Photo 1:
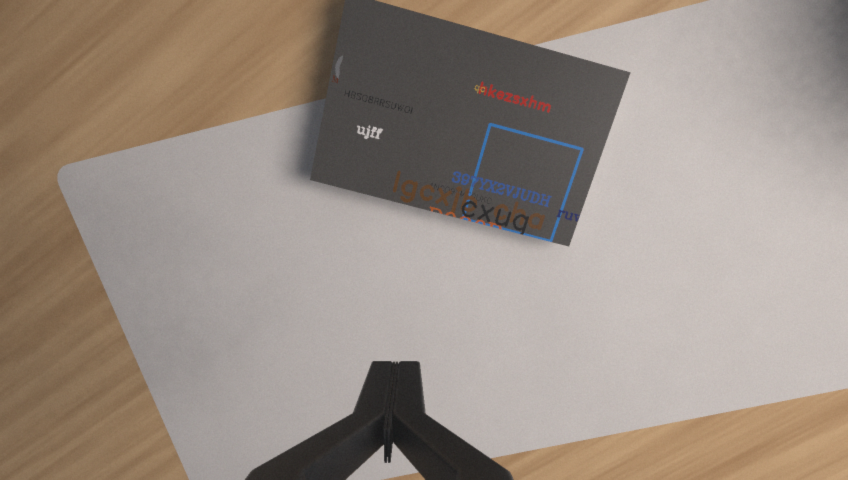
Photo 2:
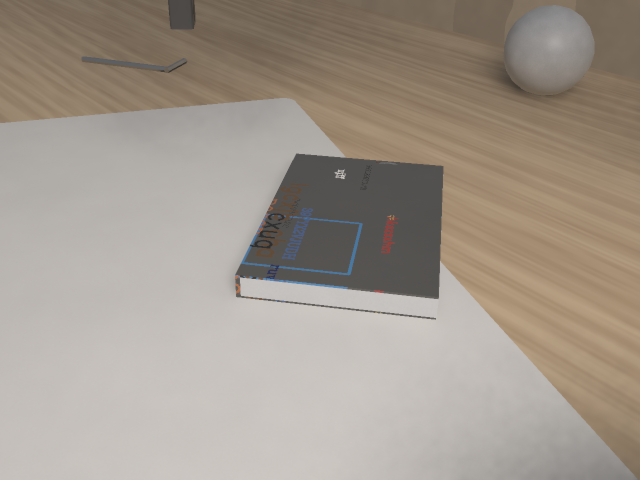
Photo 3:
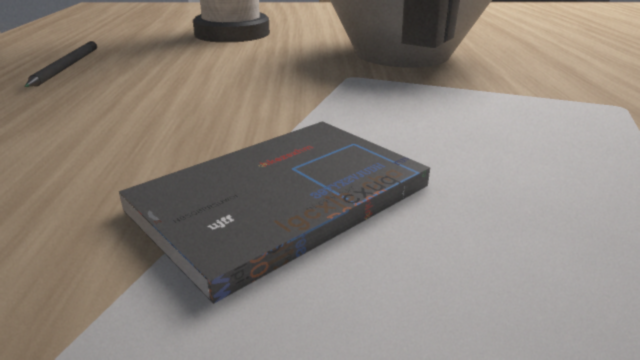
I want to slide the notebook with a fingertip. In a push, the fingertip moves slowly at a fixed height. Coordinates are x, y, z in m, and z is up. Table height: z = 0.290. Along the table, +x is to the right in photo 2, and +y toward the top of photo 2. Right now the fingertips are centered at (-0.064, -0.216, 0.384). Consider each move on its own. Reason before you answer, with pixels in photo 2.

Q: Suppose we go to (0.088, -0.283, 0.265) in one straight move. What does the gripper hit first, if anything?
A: Path of the gripper's tip: (183, 25) to (514, 333)
Height above the table: 0.094 m to -0.025 m
After 0.144 m, a finger hits the notebook at (427, 241).
Answer: The notebook

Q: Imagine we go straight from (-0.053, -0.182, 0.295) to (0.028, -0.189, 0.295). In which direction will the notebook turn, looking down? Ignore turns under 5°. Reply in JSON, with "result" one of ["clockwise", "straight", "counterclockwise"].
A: Center of mass: (354, 222)
Path: (226, 174) to (373, 182)
Looking along the push, its line passes 0.048 m left of the center of mass.
Pushing on the left turns it clockwise.
Answer: {"result": "clockwise"}
